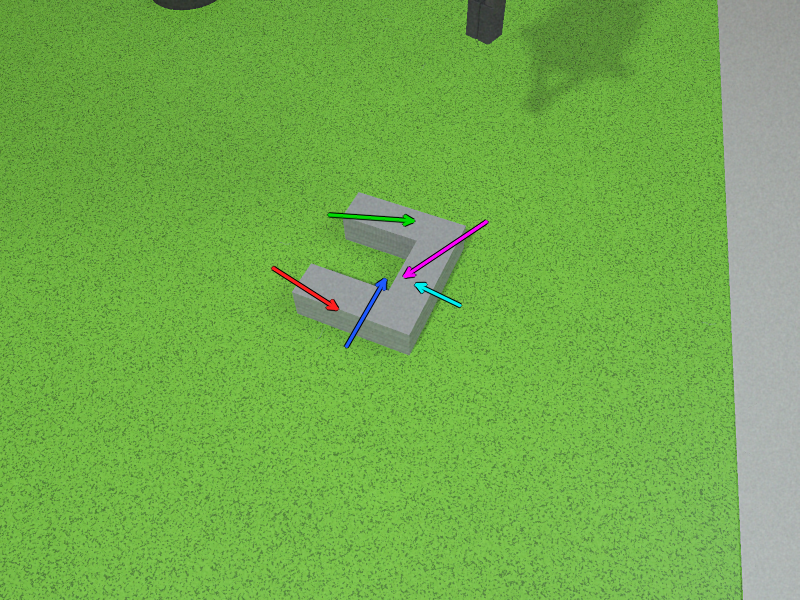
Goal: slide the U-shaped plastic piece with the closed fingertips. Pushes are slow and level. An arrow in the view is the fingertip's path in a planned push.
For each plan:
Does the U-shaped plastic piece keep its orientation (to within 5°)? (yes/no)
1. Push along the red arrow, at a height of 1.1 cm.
no
